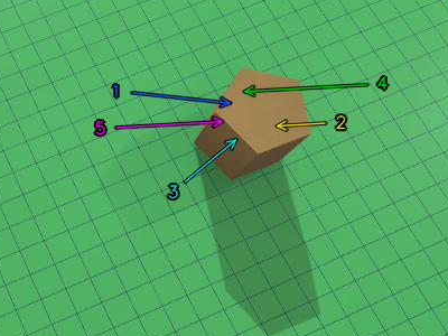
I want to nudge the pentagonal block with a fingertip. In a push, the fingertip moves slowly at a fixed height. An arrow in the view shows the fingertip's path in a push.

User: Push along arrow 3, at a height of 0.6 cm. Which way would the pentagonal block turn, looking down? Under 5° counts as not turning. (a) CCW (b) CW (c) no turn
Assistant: c
